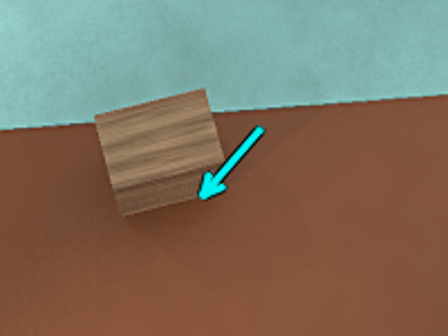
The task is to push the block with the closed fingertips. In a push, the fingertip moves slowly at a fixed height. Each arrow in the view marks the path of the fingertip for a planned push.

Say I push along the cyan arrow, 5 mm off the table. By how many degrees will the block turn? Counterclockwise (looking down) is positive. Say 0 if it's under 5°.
-49
